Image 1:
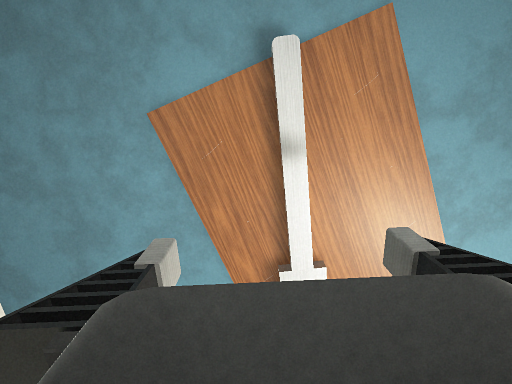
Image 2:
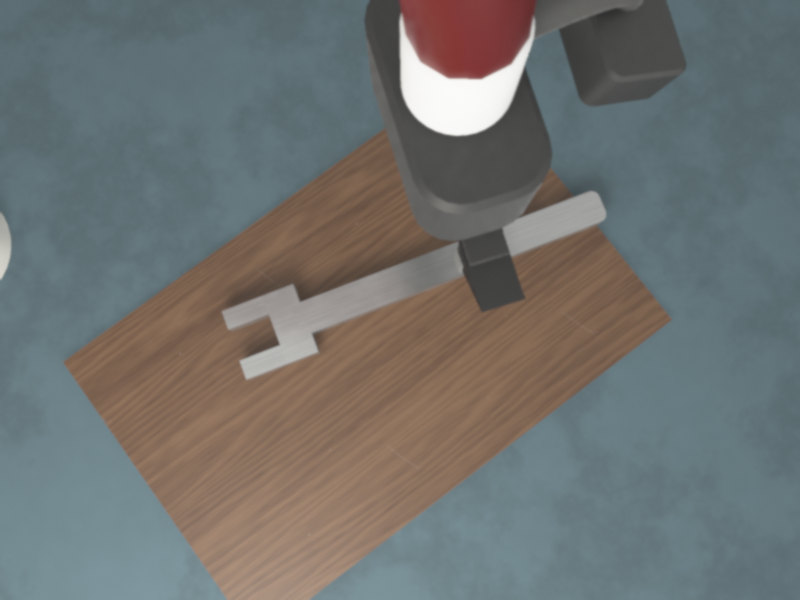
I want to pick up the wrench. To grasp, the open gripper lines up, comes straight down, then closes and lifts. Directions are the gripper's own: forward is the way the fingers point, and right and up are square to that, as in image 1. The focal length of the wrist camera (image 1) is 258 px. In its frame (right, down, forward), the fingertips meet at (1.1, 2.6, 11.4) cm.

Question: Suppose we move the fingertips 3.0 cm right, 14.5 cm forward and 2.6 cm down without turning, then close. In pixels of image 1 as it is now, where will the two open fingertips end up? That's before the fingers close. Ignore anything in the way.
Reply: (252, 201) and (342, 196)

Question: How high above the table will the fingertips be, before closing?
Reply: 0.9 cm

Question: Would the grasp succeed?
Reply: Yes.

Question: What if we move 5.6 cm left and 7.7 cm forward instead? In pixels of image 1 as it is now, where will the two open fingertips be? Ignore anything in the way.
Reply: (132, 203) and (255, 197)

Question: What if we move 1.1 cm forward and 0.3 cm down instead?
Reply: (186, 250) and (372, 241)

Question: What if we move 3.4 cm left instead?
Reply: (103, 259) and (306, 250)

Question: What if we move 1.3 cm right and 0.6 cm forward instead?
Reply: (210, 247) and (406, 238)
